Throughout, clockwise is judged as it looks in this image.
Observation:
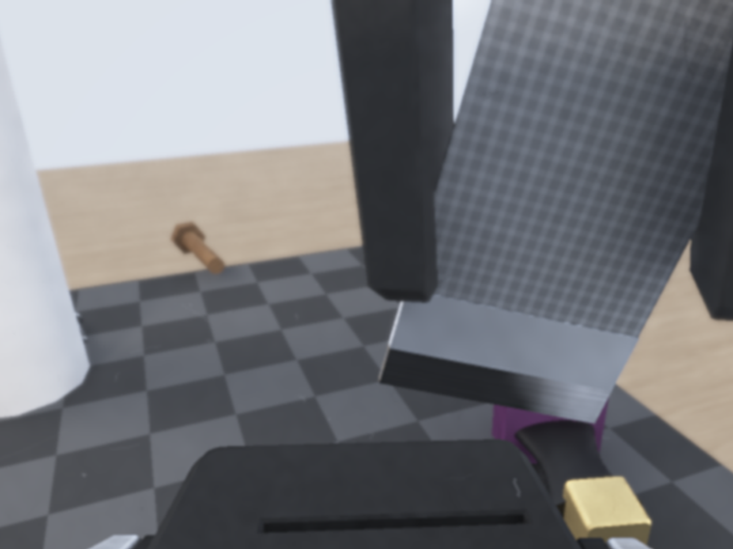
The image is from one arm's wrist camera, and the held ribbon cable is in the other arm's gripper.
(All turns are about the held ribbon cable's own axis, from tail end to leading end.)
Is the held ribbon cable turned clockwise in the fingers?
no
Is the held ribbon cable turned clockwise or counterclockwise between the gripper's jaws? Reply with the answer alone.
counterclockwise
